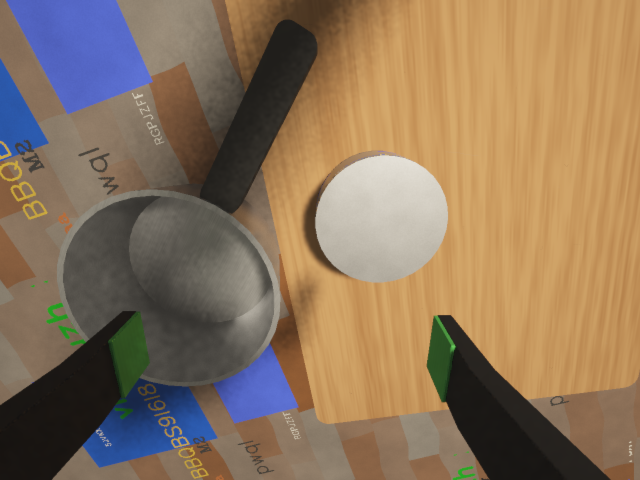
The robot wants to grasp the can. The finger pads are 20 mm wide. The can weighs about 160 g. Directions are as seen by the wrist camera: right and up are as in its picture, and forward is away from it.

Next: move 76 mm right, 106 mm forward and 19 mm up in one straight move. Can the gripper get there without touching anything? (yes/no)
yes

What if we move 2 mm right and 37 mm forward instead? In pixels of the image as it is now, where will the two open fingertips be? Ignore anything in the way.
[193, 312] and [405, 315]

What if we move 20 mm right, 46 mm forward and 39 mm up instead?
[240, 224] and [440, 226]

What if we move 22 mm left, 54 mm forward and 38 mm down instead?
[156, 383] and [347, 386]

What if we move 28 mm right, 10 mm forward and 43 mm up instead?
[239, 207] and [500, 210]
